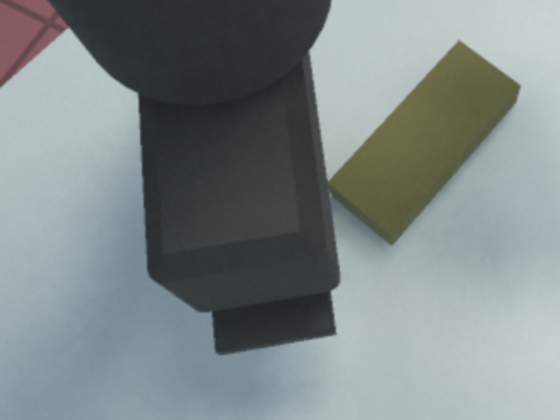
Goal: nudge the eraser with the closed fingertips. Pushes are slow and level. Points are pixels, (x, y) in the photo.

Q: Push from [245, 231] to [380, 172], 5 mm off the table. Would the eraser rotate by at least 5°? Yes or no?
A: No
